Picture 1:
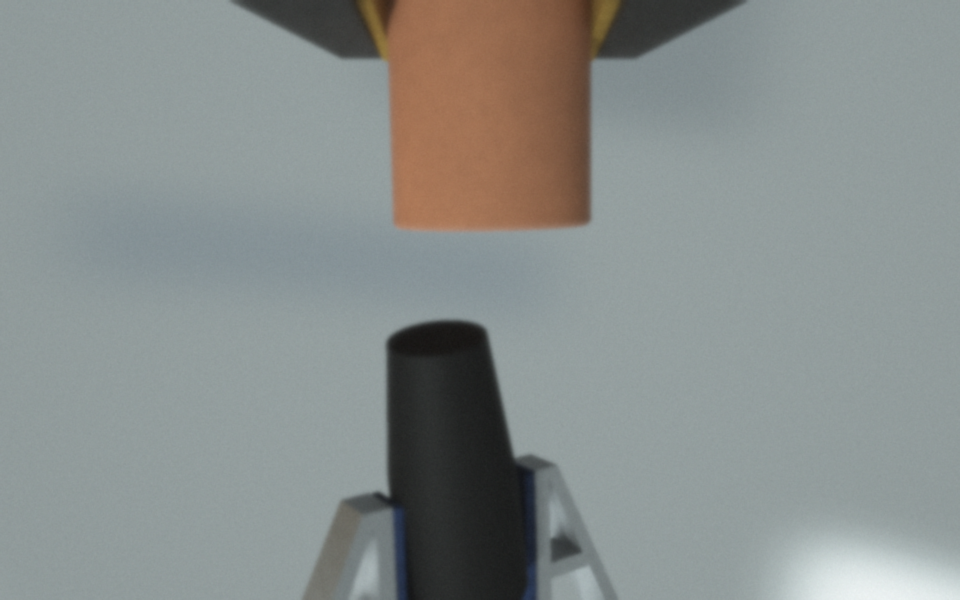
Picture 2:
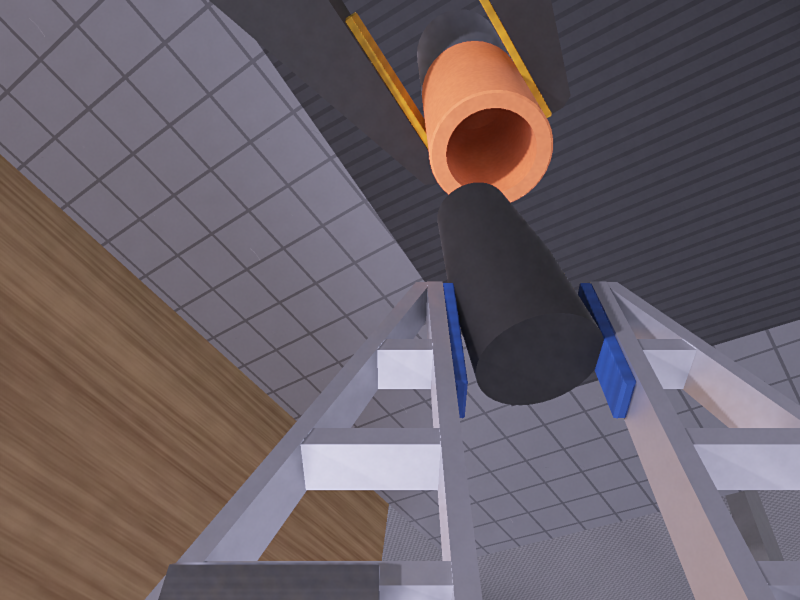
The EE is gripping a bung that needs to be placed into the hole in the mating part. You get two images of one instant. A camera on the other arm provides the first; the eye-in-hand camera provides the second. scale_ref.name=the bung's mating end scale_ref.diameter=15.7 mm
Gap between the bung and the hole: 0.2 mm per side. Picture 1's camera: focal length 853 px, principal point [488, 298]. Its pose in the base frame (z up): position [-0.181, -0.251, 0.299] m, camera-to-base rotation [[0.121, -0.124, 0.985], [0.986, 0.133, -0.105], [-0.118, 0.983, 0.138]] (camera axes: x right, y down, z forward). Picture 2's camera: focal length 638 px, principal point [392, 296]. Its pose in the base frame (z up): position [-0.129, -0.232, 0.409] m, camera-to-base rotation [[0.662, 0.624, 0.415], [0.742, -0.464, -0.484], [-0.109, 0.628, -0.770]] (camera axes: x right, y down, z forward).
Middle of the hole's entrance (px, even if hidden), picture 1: [492, 225]
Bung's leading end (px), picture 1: [436, 337]
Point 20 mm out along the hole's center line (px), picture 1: [494, 400]
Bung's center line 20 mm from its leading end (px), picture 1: [453, 488]
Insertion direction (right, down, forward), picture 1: [-0.02, -0.99, -0.14]
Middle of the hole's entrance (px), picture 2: [491, 152]
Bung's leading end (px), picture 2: [472, 213]
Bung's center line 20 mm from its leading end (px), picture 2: [507, 291]
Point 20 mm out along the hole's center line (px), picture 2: [508, 203]
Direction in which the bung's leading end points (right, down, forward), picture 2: [-0.16, -0.65, 0.74]
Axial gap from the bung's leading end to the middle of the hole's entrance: 13.0 mm
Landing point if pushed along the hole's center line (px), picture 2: [464, 180]
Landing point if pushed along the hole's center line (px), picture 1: [434, 225]

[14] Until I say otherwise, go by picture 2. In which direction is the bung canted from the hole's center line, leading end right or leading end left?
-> Left

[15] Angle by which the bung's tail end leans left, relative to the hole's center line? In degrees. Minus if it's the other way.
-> -7

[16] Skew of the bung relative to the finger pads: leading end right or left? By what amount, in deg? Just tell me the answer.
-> 9 degrees left

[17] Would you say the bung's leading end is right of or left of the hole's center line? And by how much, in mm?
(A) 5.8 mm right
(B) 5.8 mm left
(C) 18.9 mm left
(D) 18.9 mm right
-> B

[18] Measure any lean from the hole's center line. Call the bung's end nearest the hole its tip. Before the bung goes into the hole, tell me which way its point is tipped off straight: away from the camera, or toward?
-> Toward

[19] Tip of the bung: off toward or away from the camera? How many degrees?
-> Toward, 9°

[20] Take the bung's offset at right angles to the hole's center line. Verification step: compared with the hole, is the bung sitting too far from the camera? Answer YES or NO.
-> YES

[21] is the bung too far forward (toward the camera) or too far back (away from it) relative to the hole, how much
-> too far back, 3.7 mm

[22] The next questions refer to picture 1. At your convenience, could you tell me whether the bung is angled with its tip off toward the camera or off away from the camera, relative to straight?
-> Toward

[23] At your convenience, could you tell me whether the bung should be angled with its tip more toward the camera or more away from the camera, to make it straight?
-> Away
